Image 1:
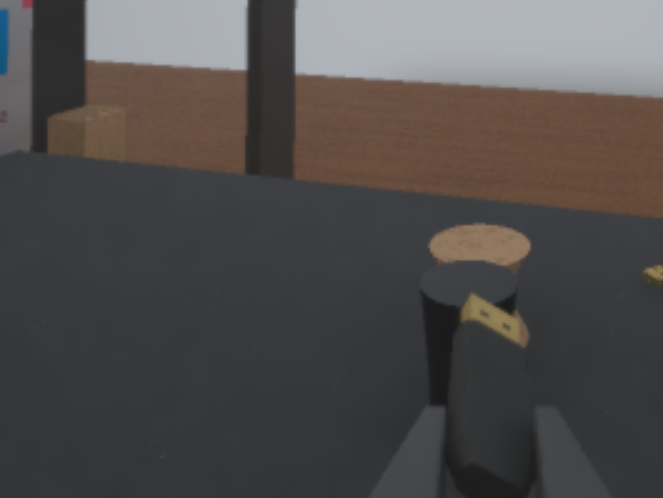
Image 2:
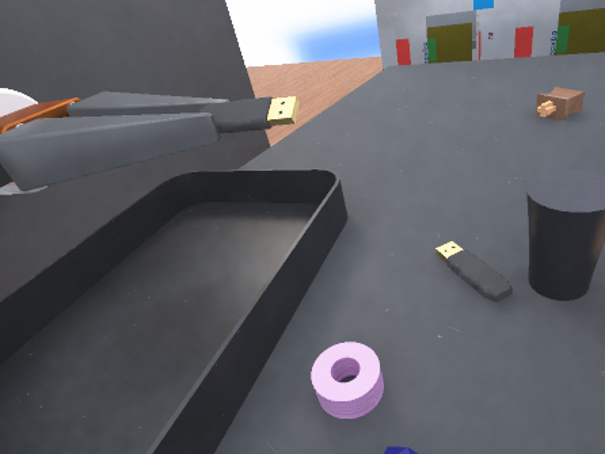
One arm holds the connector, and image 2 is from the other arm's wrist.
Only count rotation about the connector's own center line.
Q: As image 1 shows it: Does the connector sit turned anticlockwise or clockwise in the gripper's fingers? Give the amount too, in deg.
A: 30° clockwise
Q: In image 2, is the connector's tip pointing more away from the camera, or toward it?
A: toward
